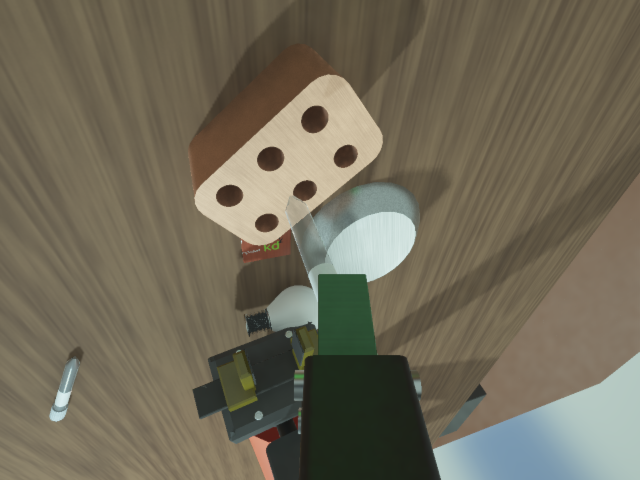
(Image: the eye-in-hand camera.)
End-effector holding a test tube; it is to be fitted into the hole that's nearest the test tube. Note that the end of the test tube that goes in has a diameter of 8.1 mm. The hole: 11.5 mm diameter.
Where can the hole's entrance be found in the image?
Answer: [270, 159]
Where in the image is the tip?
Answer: [291, 197]
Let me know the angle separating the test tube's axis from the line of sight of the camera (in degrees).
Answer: 40 deg
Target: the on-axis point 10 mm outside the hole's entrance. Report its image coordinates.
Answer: [276, 172]
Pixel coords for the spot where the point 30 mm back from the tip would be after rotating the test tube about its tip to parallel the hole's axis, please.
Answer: [317, 253]
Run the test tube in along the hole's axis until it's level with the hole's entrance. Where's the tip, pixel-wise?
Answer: [275, 162]
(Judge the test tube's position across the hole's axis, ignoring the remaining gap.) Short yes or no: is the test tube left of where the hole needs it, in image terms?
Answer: No
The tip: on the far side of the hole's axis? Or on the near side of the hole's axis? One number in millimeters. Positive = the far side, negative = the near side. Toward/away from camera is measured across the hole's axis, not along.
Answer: 2.1
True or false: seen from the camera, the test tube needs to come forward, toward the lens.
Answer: True
